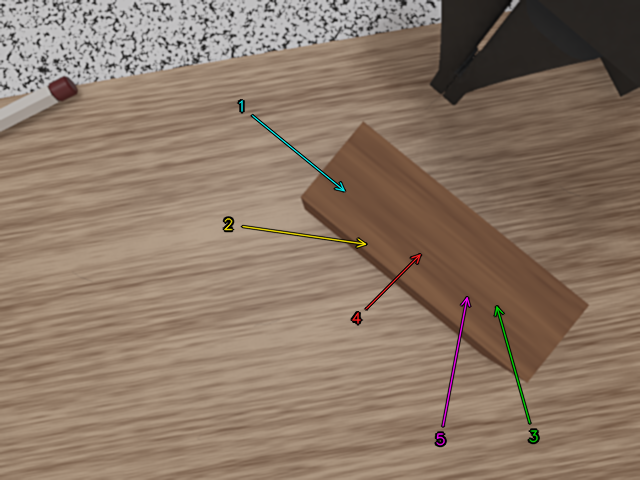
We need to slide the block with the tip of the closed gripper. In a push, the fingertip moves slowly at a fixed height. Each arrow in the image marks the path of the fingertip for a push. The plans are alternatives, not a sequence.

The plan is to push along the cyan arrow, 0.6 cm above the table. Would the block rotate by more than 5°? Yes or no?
No

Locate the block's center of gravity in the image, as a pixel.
(429, 251)

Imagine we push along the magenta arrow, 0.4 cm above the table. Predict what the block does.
It slides, and turns counterclockwise by about 25° (seen from above).

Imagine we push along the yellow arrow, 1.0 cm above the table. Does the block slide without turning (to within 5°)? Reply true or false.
false
